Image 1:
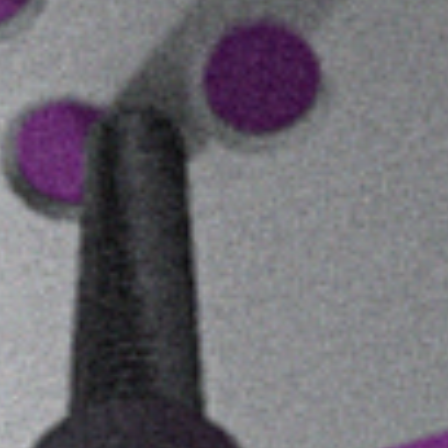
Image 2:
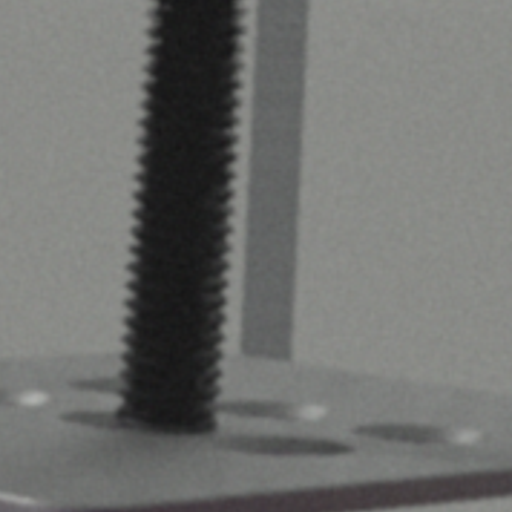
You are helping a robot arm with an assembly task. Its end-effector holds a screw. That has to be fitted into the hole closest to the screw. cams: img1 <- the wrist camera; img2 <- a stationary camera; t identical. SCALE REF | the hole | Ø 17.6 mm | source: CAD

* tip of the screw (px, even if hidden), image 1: (136, 151)
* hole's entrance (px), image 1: (69, 161)
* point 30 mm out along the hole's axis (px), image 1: (47, 261)
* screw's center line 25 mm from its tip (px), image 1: (136, 233)
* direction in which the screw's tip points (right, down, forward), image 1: [0.00, -0.61, 0.79]
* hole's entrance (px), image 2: (128, 419)
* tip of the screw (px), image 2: (166, 424)
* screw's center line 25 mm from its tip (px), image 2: (179, 257)
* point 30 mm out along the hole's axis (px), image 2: (137, 220)
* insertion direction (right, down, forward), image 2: [-0.05, 1.00, 0.06]
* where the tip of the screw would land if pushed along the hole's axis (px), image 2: (166, 428)
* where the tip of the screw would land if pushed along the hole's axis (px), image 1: (136, 149)
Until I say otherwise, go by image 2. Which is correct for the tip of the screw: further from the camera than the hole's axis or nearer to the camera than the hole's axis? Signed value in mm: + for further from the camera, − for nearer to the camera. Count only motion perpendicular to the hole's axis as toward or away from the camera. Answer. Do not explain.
-8.6
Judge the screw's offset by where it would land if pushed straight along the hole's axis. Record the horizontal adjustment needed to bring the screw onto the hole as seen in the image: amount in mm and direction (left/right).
5.7 mm left
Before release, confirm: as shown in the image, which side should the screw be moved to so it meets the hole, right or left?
Left
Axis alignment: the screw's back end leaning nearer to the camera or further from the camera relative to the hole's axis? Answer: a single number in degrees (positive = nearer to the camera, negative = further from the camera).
3
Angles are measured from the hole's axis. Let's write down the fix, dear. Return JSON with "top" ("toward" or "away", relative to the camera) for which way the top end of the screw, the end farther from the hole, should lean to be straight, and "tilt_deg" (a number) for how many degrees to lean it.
{"top": "away", "tilt_deg": 3}
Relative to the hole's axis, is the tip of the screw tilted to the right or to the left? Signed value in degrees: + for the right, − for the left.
-1
